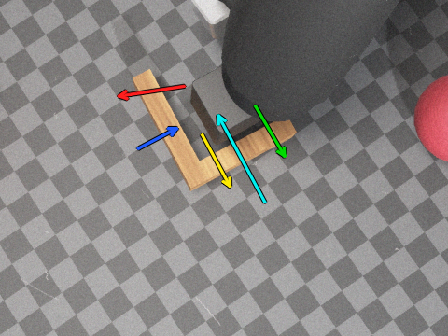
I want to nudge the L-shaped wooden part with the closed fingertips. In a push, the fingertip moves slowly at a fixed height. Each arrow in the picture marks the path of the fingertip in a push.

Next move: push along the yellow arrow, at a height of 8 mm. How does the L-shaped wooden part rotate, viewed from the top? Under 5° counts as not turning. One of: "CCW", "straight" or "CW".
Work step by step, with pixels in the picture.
The push goes from (202, 134) to (229, 186).
In the picture, it goes mostly down.
The center of mass is at (203, 139).
The push's line passes through the center of mass.
Pushing down, through the center of mass, slides it with almost no turn.
Answer: straight
